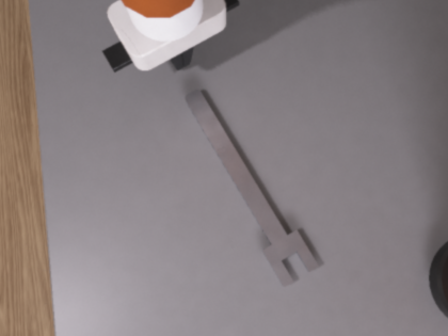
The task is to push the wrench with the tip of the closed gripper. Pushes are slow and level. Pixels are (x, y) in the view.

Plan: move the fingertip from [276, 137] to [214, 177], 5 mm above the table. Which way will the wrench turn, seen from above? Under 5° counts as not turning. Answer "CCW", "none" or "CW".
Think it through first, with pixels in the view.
In the view, it goes mostly left.
The center of mass is at [249, 191].
The push's line passes above the center of mass.
Pushing left, above the center of mass, turns it counterclockwise.
Answer: CCW
